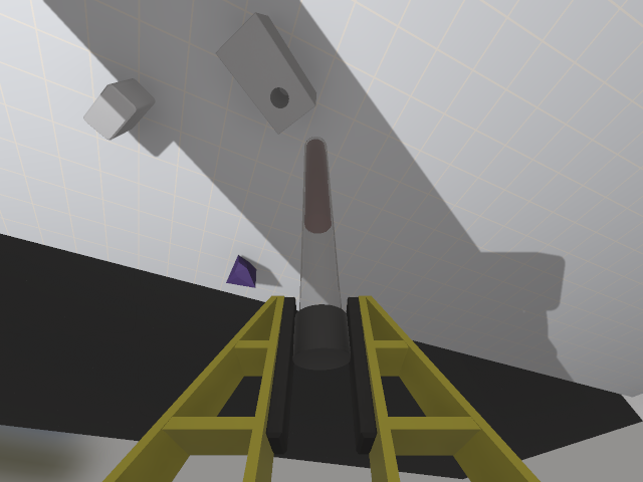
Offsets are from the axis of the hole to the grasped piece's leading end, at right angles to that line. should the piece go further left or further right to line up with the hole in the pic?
further left
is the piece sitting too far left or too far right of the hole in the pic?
too far right
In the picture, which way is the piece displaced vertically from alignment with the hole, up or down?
Down
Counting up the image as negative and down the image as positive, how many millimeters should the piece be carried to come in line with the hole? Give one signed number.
-9.2 mm
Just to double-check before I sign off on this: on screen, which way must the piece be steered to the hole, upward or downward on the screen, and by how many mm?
Upward, 9.2 mm
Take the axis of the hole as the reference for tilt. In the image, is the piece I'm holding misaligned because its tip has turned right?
No
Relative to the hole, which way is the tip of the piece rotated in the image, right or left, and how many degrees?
Left, 1.7 degrees
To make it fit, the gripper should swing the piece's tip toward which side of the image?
Right
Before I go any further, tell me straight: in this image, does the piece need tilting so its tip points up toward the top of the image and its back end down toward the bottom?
No
